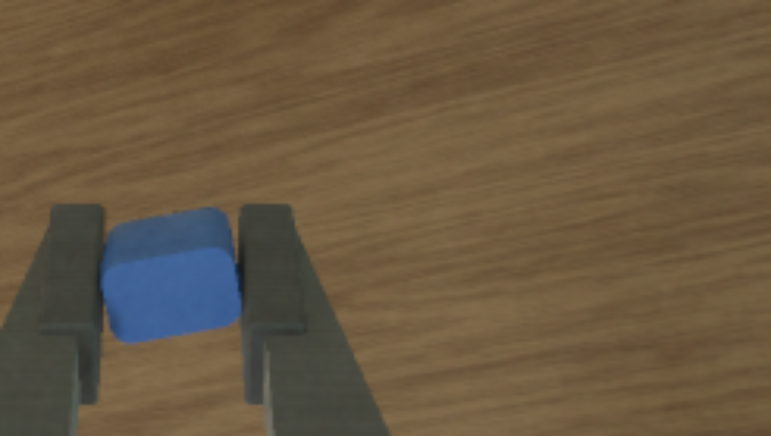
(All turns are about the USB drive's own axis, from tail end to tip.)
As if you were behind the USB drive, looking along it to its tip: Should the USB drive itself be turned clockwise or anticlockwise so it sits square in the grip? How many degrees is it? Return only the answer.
clockwise, 11°
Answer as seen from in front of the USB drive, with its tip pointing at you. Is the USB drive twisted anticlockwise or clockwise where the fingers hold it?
clockwise
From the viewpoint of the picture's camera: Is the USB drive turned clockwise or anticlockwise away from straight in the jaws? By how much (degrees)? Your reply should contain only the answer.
anticlockwise, 11°
